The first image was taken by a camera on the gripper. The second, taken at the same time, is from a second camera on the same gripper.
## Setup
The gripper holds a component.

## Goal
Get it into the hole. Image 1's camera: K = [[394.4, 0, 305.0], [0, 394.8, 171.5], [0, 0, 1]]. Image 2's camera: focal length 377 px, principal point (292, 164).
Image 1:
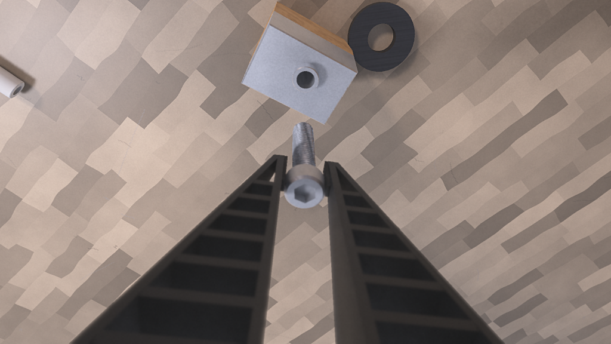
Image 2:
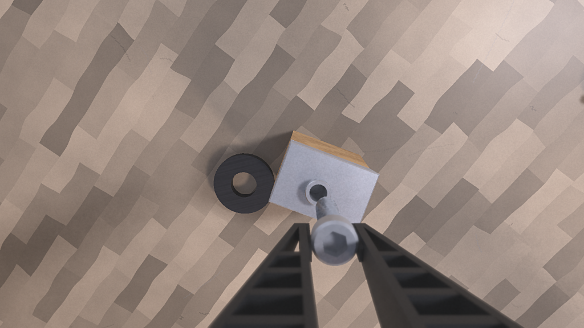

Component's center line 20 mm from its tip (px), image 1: (303, 157)

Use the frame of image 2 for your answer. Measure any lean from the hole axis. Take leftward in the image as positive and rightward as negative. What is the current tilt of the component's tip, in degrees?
-2°
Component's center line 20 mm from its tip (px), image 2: (329, 222)

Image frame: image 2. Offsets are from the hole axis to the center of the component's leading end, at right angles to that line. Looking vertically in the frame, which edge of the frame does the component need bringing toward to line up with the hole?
The bottom edge
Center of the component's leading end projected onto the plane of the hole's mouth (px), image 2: (317, 186)
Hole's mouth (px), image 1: (305, 80)
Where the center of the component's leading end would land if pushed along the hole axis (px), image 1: (305, 86)
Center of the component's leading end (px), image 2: (326, 206)
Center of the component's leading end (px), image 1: (302, 130)
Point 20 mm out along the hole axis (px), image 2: (321, 201)
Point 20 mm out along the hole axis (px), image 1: (304, 96)
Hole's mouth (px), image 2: (318, 193)

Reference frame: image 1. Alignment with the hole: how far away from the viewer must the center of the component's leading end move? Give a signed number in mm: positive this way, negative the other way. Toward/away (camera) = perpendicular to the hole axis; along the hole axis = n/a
-3.2

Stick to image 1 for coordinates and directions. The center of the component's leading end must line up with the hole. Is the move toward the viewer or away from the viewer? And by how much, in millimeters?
3.2 mm toward
